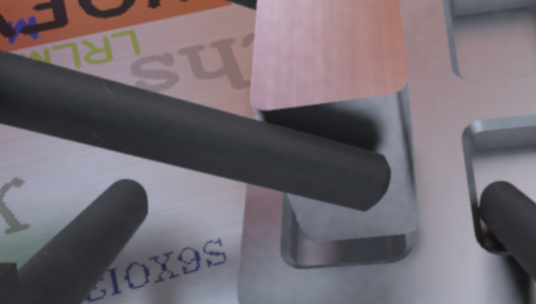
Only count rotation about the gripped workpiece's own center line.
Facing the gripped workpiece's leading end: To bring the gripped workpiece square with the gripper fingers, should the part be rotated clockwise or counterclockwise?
counterclockwise

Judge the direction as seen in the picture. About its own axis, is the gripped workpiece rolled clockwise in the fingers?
no

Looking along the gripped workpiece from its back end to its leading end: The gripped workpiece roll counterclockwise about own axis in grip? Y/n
yes
